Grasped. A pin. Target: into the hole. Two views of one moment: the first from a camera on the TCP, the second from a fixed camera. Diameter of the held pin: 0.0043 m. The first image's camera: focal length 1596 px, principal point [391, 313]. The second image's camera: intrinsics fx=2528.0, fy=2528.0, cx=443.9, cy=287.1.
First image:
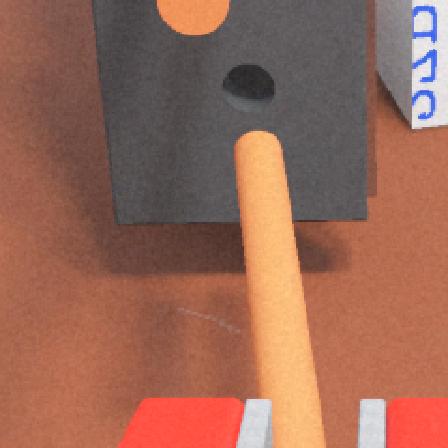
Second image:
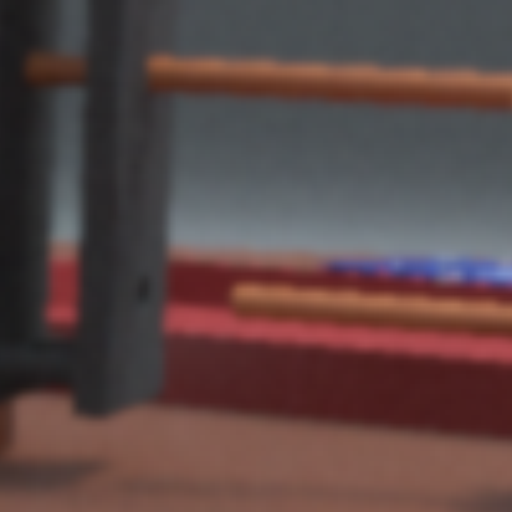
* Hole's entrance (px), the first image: [248, 88]
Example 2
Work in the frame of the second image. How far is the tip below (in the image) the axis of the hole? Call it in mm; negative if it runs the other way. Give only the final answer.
0.5
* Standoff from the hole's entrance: 12.1 mm
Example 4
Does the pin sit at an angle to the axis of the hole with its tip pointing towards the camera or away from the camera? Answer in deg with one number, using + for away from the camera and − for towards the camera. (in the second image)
-5
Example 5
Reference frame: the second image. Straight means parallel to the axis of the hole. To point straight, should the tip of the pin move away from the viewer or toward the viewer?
away
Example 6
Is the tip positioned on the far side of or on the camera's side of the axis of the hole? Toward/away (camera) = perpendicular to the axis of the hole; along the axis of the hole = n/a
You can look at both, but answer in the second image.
Far side
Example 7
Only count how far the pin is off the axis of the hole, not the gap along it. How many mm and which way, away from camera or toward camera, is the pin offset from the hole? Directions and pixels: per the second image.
1.3 mm away from the camera.
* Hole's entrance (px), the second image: [144, 293]
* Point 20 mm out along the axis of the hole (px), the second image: [291, 302]
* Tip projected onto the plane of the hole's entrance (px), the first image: [262, 93]
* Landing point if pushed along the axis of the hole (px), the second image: [146, 296]
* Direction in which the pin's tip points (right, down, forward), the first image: [-0.13, -0.56, 0.82]
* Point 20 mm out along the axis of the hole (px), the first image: [239, 188]
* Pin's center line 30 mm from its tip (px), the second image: [461, 319]
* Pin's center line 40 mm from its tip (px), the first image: [291, 426]
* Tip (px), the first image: [257, 151]
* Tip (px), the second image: [235, 302]
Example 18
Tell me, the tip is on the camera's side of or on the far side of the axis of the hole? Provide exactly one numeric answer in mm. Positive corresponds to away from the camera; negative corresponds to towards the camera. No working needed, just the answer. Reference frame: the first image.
0.4
